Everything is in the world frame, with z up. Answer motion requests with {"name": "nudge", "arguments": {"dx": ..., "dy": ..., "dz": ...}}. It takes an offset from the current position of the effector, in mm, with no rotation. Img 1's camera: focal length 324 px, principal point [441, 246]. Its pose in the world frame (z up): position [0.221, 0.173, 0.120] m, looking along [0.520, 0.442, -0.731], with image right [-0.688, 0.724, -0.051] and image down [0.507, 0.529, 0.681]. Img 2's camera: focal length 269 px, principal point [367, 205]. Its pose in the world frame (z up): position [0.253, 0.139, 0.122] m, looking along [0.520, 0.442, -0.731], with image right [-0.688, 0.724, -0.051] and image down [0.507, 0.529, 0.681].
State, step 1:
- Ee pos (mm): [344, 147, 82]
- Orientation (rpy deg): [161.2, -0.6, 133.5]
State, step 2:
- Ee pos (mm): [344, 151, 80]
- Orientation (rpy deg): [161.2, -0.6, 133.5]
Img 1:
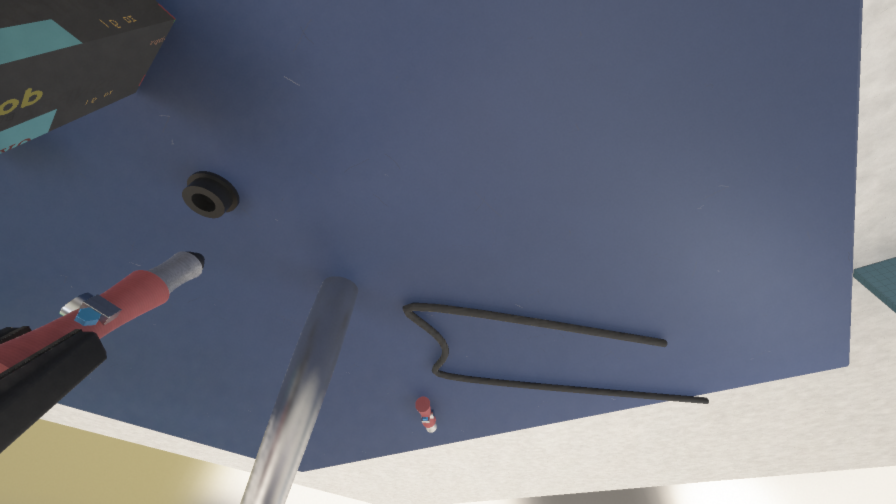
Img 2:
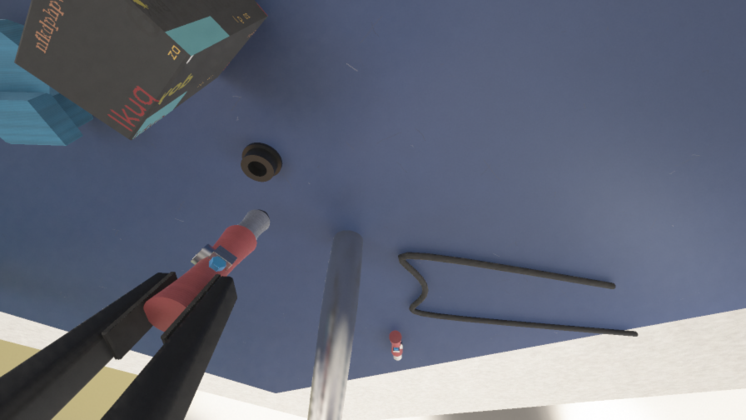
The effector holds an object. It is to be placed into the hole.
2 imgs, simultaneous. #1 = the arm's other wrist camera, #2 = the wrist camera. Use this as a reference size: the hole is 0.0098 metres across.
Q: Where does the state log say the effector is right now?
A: [344, 151, 80]
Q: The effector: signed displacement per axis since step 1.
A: [0, 4, -2]
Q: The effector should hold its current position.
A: {"name": "nudge", "arguments": {"dx": 0, "dy": 0, "dz": 0}}
